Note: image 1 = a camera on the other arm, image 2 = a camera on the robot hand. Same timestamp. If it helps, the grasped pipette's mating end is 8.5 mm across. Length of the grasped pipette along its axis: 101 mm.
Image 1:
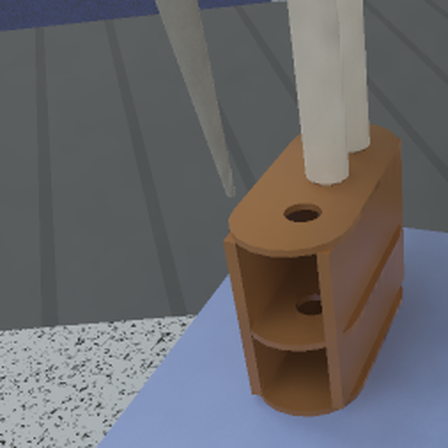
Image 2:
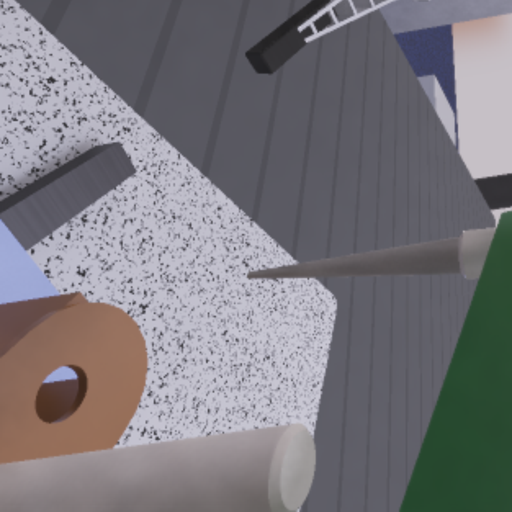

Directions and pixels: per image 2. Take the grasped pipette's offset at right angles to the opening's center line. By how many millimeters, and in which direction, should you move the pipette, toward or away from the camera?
22 mm toward the camera
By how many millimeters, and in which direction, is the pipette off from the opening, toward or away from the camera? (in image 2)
22 mm away from the camera
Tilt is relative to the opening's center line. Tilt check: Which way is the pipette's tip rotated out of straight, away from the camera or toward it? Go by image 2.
The tip is rotated 4.7° toward the camera.
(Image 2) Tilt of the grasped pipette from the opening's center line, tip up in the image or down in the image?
Up
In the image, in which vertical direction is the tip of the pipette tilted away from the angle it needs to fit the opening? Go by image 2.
Up
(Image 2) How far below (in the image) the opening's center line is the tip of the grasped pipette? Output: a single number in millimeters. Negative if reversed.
-17
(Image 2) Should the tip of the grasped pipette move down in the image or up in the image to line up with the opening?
Down
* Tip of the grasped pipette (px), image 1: [231, 195]
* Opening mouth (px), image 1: [302, 212]
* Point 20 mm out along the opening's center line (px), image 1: [293, 133]
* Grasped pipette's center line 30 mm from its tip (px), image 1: [188, 42]
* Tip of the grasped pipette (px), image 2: [249, 275]
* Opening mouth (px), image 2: [62, 393]
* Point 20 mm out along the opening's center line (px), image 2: [169, 377]
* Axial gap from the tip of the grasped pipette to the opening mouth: 19 mm
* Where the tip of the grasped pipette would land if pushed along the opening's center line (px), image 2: [170, 287]
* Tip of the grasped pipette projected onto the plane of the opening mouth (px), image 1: [245, 275]
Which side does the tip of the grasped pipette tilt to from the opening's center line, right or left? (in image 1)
Right
